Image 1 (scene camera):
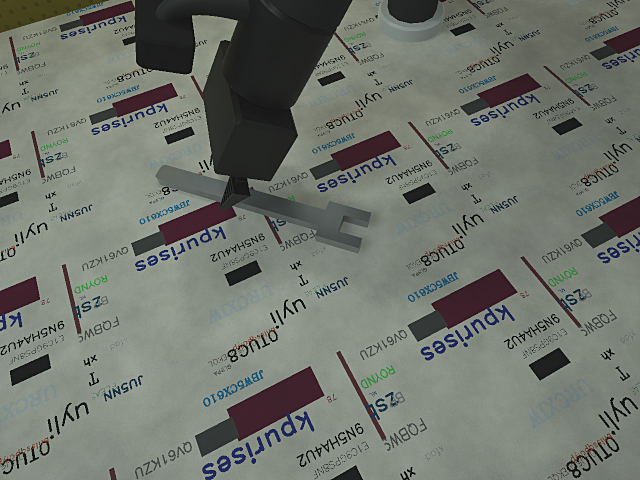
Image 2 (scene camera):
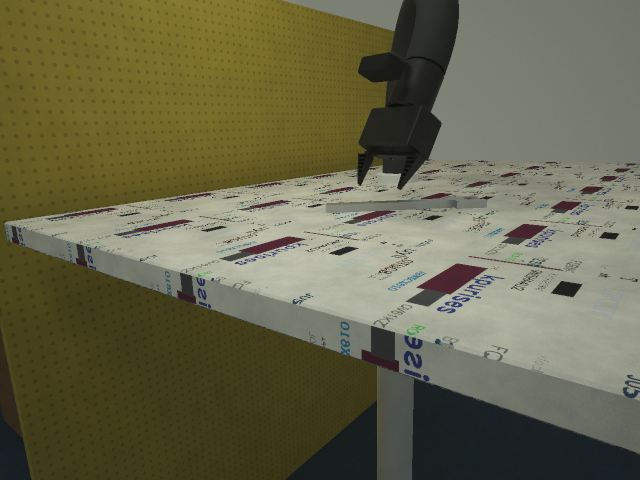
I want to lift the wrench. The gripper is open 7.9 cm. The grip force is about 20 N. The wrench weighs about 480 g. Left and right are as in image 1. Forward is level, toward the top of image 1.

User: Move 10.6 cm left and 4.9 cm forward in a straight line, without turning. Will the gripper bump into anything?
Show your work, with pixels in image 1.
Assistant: Path of the gripper's tip: [217, 175] to [124, 141]
Height above the table: 3.4 cm to 3.4 cm
Nothing is in the way.
Answer: No.
